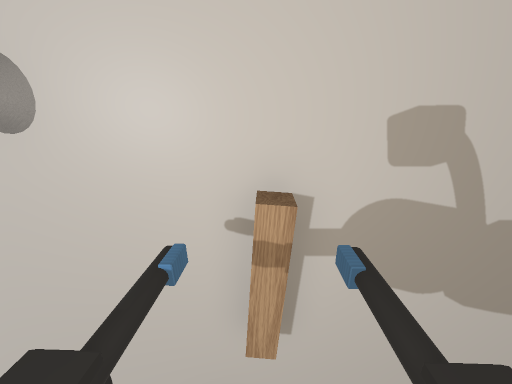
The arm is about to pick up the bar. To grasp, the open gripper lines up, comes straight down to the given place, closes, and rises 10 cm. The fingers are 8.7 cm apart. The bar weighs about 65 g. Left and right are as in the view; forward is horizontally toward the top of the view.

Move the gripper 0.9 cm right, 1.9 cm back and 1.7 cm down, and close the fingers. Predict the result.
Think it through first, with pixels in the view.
Open fingertips: [211, 261] and [336, 262]
Their height above the table: 3.0 cm
Way in: clear.
Between the pads: nothing. They close 0.3 cm short of it.
Answer: The fingers miss it, and close on air.

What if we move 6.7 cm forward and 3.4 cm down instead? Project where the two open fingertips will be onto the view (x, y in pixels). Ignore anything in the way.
[194, 132] and [331, 130]

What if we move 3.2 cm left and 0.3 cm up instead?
[132, 254] and [281, 255]

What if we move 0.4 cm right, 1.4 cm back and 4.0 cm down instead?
[212, 237] and [321, 237]

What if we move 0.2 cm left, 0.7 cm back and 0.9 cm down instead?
[191, 252] and [326, 253]
